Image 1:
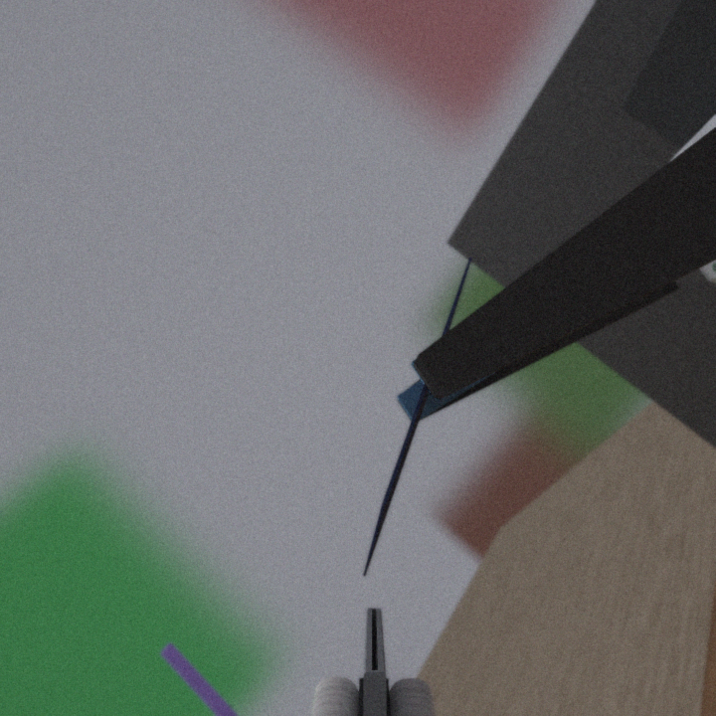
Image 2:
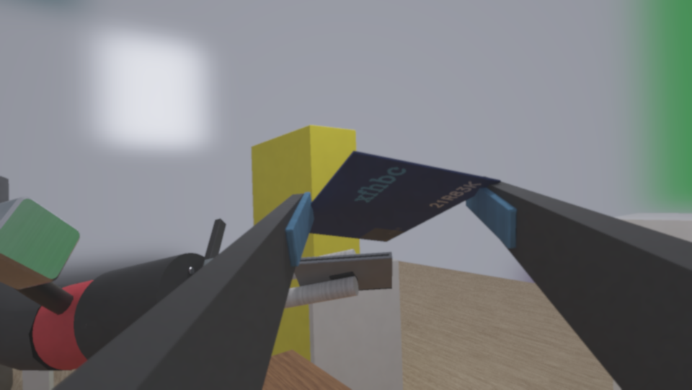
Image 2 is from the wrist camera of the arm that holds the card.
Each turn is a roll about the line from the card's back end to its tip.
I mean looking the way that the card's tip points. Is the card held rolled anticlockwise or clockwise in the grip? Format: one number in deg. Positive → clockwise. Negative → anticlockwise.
4.9
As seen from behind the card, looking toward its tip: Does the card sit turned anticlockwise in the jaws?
no
